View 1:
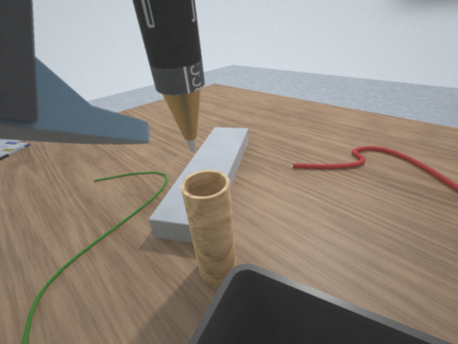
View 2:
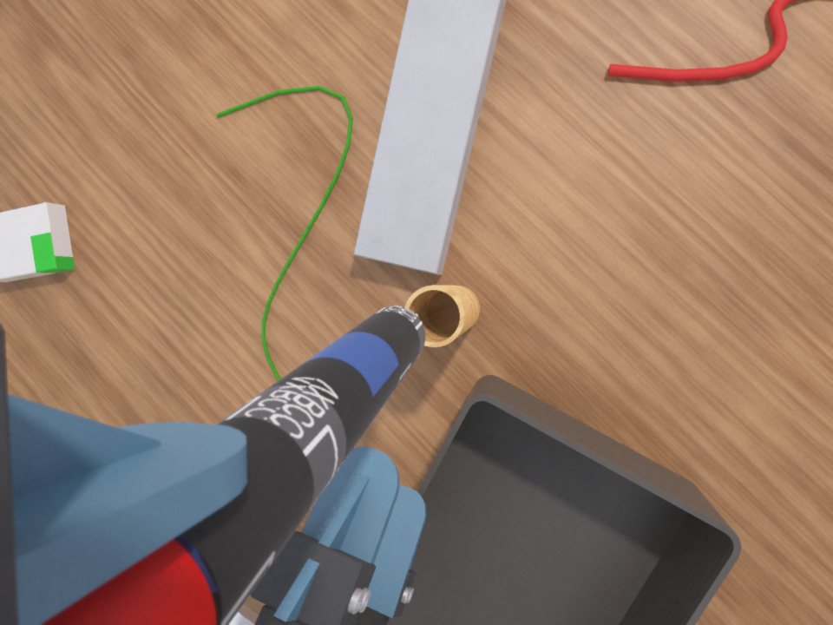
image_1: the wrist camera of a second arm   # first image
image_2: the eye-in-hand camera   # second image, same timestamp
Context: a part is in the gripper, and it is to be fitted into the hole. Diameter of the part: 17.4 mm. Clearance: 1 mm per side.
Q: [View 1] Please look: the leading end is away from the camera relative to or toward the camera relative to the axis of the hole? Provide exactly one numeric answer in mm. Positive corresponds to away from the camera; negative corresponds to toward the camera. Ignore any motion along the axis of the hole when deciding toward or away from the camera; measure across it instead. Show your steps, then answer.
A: Leading end at (193, 151), hole at (205, 183)
Gap along the axis ≈ 16.4 mm
Pushed straight in, it lands at (198, 182)
Its miss has a component of 2.0 px away from the camera
Scale that way ≈ 1.23 px/mm
Offset = 2.0 / 1.23 = 1.6 mm
So: 1.6
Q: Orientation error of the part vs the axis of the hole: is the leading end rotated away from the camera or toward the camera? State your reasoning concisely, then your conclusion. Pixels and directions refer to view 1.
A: Leading end at (193, 151)
30 mm back along its center line: (179, 81)
If it were straight, that would be at (180, 78)
The difference has a component of 2.4 px toward the camera
At about 0.6 px/mm, that's 2.4 / 0.6 = 4.0 mm
Its rear end leans asin(4.0 / 30) = 8° that way, so its leading end points away from the camera
So: away
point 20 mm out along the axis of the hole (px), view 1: (199, 144)
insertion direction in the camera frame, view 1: [0.07, 0.83, 0.55]
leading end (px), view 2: (415, 316)
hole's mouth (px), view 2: (433, 316)
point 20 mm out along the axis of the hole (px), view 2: (423, 319)
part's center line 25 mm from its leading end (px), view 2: (398, 332)
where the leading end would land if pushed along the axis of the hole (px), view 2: (424, 313)
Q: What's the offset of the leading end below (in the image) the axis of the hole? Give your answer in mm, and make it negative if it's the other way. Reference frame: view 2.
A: -1.0
